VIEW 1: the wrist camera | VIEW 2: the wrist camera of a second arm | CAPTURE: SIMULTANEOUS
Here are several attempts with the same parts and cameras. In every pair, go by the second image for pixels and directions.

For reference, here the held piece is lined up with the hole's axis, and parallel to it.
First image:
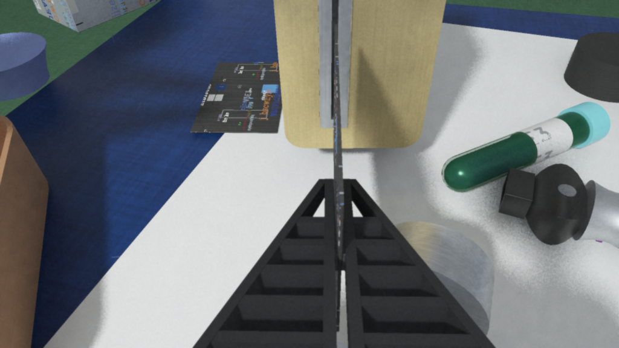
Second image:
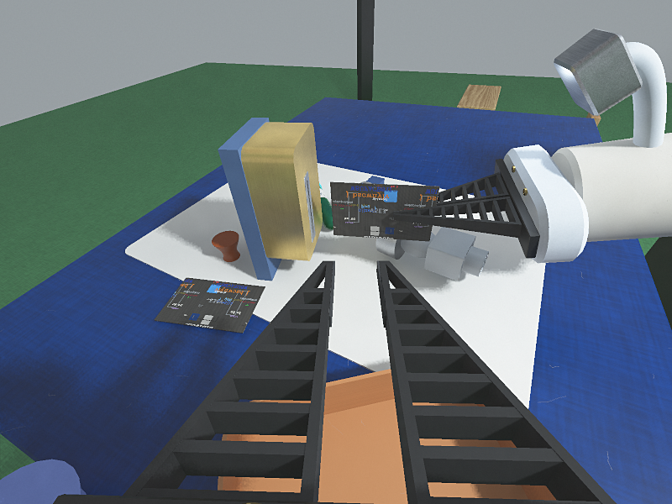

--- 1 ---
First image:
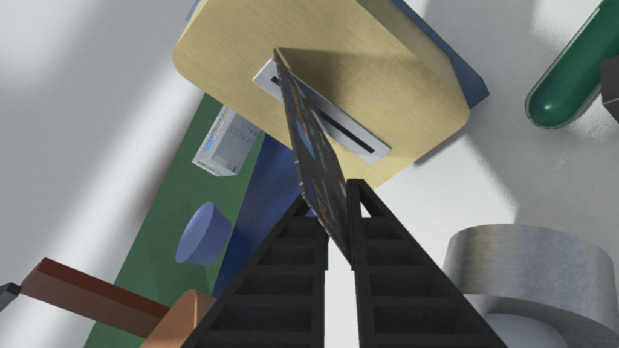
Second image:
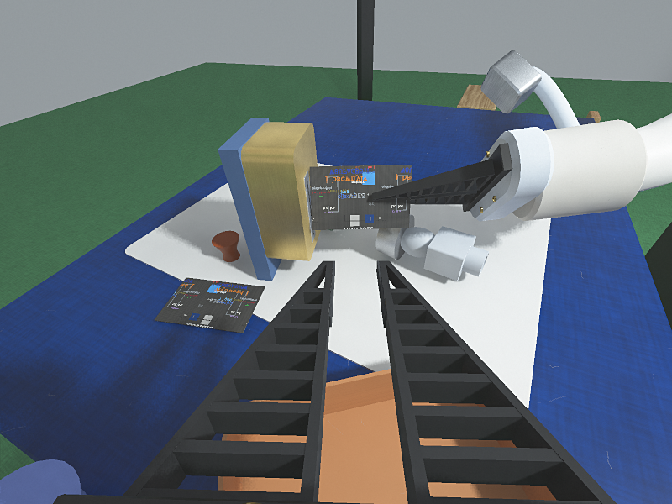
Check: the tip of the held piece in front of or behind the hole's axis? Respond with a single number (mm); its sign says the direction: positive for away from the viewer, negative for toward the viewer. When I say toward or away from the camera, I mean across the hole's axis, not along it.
-6
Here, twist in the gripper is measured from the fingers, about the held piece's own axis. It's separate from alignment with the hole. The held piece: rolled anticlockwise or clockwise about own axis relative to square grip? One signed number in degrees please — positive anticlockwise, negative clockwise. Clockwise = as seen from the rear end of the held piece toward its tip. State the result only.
+25
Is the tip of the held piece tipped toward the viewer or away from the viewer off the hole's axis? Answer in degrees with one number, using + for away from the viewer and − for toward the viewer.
-11
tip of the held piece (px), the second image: x=310, y=199
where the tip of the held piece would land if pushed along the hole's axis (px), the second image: x=309, y=199
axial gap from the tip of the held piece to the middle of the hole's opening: 1 mm

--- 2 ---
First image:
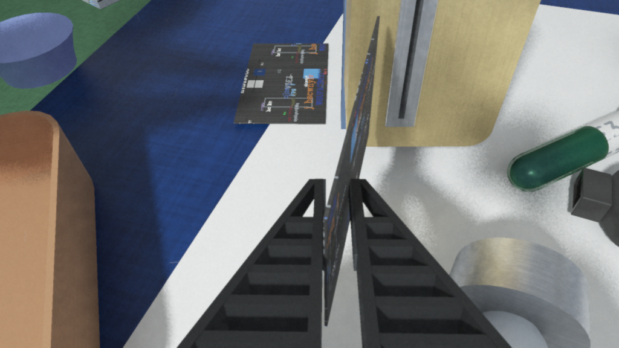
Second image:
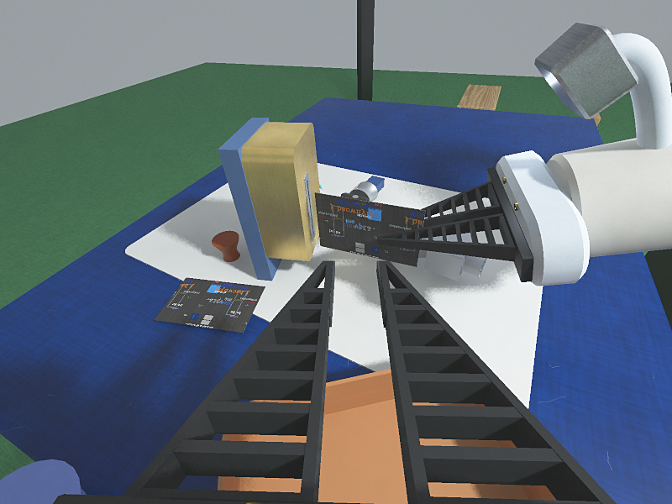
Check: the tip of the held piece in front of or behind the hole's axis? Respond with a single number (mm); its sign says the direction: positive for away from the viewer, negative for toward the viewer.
-12
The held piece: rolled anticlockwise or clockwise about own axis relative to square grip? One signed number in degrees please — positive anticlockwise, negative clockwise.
0
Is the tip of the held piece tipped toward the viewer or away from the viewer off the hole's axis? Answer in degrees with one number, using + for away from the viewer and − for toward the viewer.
+10
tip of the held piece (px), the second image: x=317, y=220
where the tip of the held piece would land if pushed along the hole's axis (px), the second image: x=306, y=220
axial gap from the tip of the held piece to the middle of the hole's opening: 10 mm
